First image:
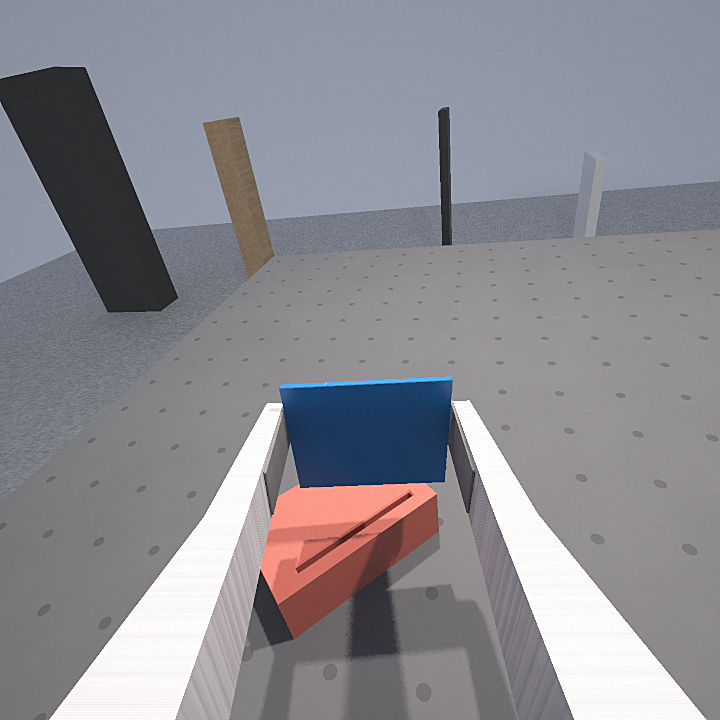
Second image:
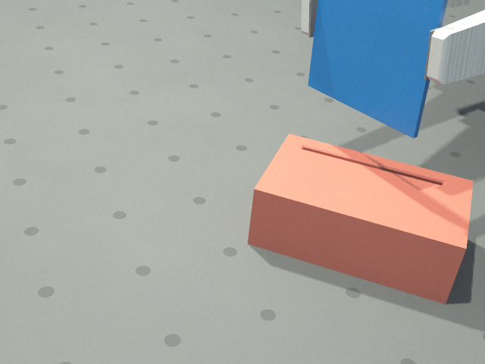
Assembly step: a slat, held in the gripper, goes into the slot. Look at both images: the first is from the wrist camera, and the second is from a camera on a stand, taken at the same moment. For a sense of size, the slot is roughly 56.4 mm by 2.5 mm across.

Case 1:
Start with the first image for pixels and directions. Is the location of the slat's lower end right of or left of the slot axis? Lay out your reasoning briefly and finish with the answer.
Bottom at (372, 483), slot at (357, 528)
Gap along the axis ≈ 21.6 mm
Pushed straight in, it lands at (378, 518)
Its miss has a component of 22.7 px right
Scale that way ≈ 2.42 px/mm
Offset = 22.7 / 2.42 = 9.4 mm
Answer: Right

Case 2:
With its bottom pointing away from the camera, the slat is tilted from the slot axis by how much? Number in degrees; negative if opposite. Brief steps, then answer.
If it were straight, the slat would be seen about 41° from end-on
It's seen about 40° from end-on
Its top leans 41 - 40 = 1° closer to the camera, so its bottom points farther from the camera
Answer: +1

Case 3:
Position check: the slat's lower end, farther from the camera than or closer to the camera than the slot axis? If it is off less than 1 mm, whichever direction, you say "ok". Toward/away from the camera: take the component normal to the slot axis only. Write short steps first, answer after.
The first image: bottom at (372, 483), slot at (357, 528)
The second image: bottom at (358, 109), slot at (371, 164)
Let g be the gap along the axis, d the offset away from the first image's camera, and s the offset to the right in the first image
s ≈ 9.4 mm
In the first image it looks 14.6 mm out along the axis: 0.59 g + 0.81 d - 0.03 s = 14.6
In the second image it looks 19.5 mm out along the axis: 0.86 g - 0.45 d + 0.24 s = 19.5
Solving: g = 21.5 mm, d = 2.7 mm
Answer: Farther

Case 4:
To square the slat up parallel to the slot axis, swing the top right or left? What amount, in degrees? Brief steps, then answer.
Bottom at (372, 483)
30 mm back along its center line: (368, 426)
If it were straight, that would be at (361, 425)
The difference has a component of 6.1 px right
At about 2.85 px/mm, that's 6.1 / 2.85 = 2.1 mm
Its top leans asin(2.1 / 30) = 4° that way, so its bottom points left
Answer: Left, 4°

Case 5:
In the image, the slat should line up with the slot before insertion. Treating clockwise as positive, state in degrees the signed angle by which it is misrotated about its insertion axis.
+34°

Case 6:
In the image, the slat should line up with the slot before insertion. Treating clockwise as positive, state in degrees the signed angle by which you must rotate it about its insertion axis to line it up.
-34°

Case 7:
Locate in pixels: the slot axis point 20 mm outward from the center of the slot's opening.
(350, 496)

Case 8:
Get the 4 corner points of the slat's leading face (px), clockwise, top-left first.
(301, 484), (443, 478), (443, 482), (301, 488)

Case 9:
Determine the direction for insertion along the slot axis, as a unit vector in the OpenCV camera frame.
[0.14, 0.83, 0.54]

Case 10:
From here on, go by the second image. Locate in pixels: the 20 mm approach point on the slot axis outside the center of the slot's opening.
(381, 120)

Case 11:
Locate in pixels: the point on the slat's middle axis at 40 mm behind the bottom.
(375, 5)

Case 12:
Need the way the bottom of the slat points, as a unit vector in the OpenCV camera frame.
[-0.06, 0.86, 0.50]

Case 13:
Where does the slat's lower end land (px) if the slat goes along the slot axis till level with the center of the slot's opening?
(348, 156)

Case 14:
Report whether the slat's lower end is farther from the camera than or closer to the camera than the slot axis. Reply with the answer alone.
Farther

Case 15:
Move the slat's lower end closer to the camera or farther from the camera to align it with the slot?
Closer
